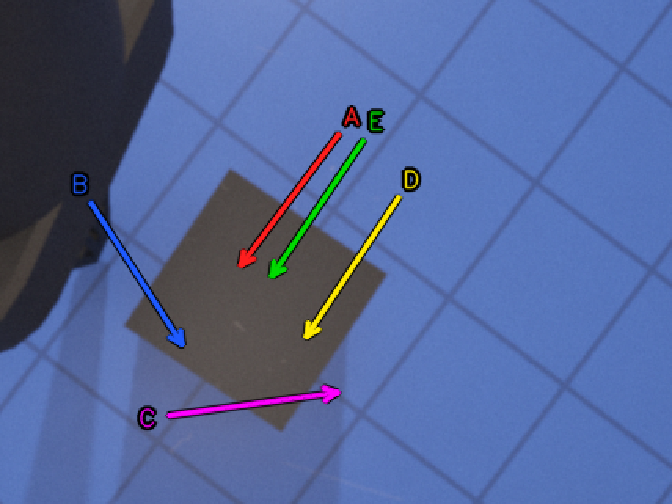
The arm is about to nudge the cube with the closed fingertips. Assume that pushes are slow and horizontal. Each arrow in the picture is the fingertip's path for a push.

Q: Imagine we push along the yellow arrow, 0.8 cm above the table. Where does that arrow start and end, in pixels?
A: From (398, 197) to (306, 336)

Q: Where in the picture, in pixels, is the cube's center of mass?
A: (249, 307)

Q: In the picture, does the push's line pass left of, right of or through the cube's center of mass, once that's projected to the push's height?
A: Right of it

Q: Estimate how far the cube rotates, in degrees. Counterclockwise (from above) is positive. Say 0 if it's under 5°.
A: -41
